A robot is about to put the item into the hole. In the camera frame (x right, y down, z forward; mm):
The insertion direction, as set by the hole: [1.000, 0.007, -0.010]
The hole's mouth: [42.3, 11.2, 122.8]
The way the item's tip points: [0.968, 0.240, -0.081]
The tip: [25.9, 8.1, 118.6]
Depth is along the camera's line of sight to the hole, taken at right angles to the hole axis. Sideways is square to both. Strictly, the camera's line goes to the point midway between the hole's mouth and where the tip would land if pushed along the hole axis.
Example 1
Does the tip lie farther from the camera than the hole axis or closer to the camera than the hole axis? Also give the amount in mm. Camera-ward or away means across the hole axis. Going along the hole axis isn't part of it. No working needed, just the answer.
closer, 4.6 mm

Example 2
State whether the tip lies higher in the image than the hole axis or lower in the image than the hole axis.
higher

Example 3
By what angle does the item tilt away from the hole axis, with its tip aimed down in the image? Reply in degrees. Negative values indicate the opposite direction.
+13.8

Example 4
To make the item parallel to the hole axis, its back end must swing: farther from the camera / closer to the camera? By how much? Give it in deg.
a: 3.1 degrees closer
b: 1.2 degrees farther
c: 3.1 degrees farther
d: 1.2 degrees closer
a
